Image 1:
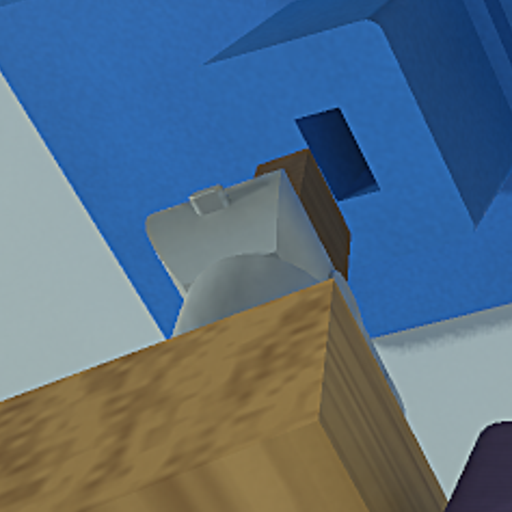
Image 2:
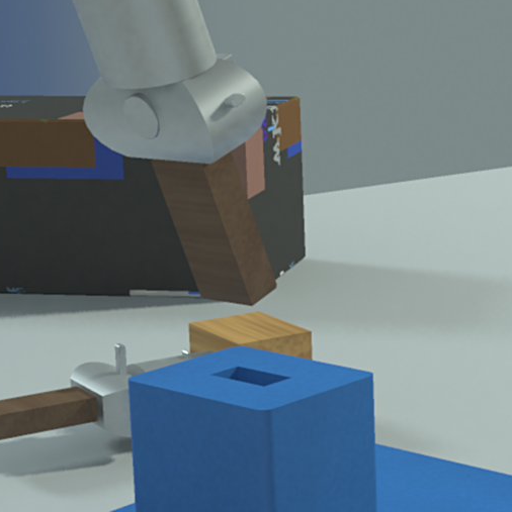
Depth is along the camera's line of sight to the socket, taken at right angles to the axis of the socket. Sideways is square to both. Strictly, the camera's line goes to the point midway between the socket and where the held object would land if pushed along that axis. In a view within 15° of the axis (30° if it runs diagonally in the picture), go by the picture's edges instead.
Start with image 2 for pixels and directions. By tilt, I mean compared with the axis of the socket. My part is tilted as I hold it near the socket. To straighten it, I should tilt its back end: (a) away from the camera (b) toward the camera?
a
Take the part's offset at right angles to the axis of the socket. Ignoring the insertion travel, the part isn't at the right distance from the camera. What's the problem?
It's too close to the camera.
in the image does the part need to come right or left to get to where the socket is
right
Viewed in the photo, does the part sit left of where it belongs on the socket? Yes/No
Yes
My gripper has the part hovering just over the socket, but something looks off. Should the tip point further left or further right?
Further left.
